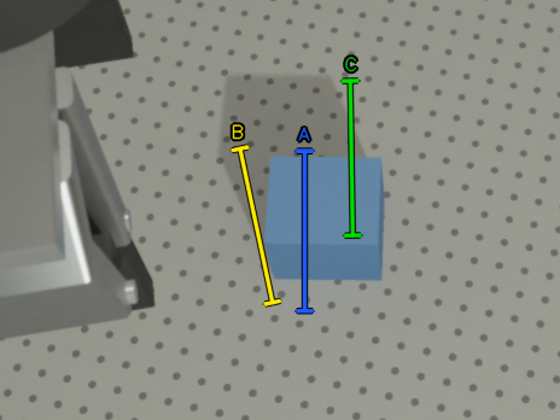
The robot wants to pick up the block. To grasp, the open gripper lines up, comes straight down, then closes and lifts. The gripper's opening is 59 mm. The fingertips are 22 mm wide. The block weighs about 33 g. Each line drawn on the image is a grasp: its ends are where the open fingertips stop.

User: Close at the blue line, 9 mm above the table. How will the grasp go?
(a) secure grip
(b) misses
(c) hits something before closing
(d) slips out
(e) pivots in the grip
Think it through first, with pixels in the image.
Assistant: Open fingertips: (304, 150) and (304, 310)
Way in: clear.
The fingers overlap it by 22 mm from their tips.
Width at the pads: 31 mm
Once gripped, the pads press on it head-on.
Weight: about 33 g
Center of mass: (327, 219), 11 mm horizontally from the middle of where it's gripped
The pads can hold that.
Answer: a
